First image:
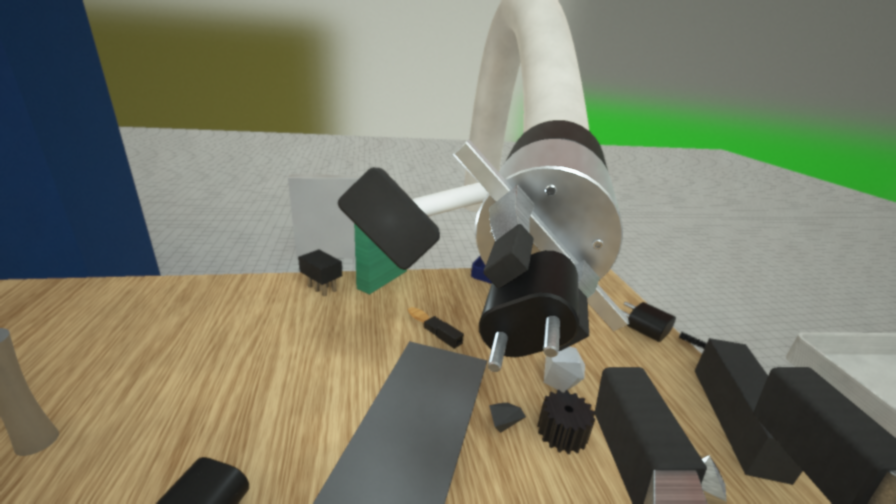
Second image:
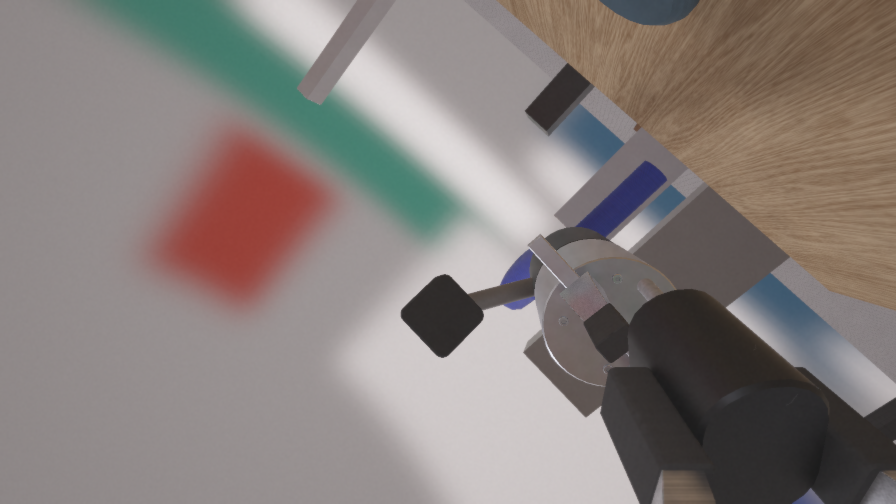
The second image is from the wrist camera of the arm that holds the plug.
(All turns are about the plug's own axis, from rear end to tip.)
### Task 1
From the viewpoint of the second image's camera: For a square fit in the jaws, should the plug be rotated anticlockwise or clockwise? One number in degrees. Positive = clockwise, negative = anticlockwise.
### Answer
14

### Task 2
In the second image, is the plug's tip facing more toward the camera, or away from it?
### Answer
away

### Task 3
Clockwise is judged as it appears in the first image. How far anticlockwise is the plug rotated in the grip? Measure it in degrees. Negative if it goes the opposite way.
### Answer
-14

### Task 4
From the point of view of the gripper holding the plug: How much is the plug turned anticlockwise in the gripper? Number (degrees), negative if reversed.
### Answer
14
